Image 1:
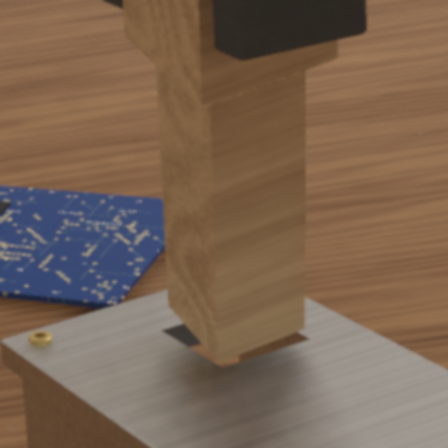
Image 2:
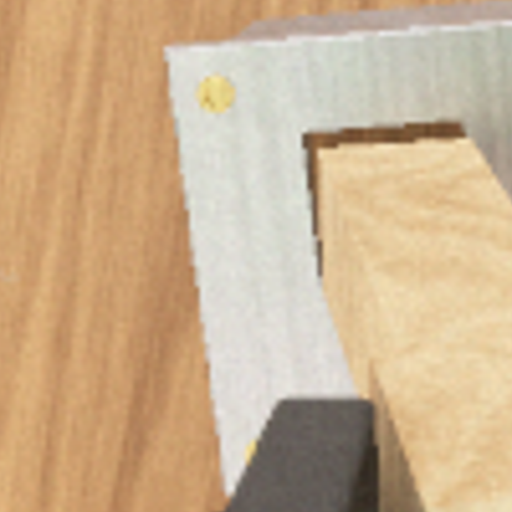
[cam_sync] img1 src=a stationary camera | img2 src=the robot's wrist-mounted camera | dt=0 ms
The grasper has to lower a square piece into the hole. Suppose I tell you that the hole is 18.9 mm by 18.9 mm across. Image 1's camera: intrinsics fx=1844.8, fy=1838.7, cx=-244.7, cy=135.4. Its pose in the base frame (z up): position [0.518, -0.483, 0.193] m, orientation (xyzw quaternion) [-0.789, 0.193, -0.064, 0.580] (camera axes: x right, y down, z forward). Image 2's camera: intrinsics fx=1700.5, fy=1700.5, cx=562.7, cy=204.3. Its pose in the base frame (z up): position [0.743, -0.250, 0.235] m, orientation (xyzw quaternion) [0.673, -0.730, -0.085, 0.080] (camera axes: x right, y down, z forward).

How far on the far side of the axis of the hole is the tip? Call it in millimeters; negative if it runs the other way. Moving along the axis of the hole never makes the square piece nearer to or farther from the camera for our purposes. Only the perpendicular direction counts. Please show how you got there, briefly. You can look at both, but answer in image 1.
Image 1: tip at [235, 320], hole at [234, 334]
Image 2: tip at [395, 212], hole at [390, 204]
Let g be the gap along the axis, d the offset away from image 1's camera, and s the offset to the right in image 1
s ≈ 0.3 mm
In image 1 it looks 2.6 mm out along the axis: 0.9 g + 0.44 d = 2.6
In image 2 it looks 0.8 mm across the axis (right is positive): -0.99 d + 0.13 s = 0.8
Solving: g = 3.3 mm, d = -0.8 mm
So: -0.8
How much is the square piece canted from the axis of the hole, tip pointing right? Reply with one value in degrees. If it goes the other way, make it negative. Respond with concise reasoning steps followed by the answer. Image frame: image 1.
Tip at [235, 320]
50 mm back along its center line: [229, 96]
If it were straight, that would be at [224, 57]
The difference has a component of 3.7 px right
At about 6.12 px/mm, that's 3.7 / 6.12 = 0.6 mm
Its tail end leans asin(0.6 / 50) = 1° that way, so its tip points left
So: -1
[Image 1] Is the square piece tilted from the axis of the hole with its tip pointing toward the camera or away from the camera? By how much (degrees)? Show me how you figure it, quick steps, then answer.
If it were straight, the square piece would be seen about 65° from end-on
It's seen about 48° from end-on
Its tail end leans 65 - 48 = 17° toward the camera, so its tip points away from the camera
So: away, 17 deg
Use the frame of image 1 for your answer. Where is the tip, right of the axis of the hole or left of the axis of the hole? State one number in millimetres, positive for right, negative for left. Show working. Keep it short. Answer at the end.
Tip at [235, 320], hole at [234, 334]
Gap along the axis ≈ 3.2 mm
Pushed straight in, it lands at [236, 336]
Its miss has a component of 1.7 px right
Scale that way ≈ 5.69 px/mm
Offset = 1.7 / 5.69 = 0.3 mm
So: 0.3
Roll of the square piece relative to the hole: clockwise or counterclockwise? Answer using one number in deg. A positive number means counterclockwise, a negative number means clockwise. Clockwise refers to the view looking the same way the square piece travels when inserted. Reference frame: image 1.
-5
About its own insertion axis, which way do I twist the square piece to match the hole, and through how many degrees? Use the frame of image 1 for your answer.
Counterclockwise, through 5 degrees.
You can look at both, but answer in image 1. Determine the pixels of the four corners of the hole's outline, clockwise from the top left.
[161, 330], [245, 304], [310, 339], [222, 367]
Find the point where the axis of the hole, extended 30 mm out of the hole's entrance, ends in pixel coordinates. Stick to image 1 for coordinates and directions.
[228, 181]
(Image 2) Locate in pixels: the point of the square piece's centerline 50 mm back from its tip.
[490, 414]
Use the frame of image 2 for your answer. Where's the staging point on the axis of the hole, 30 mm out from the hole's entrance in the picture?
[361, 274]
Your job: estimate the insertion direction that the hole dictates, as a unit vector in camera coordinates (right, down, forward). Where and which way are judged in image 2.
[0.00, -0.23, 0.97]
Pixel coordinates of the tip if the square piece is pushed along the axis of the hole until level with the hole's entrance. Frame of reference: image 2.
[397, 205]
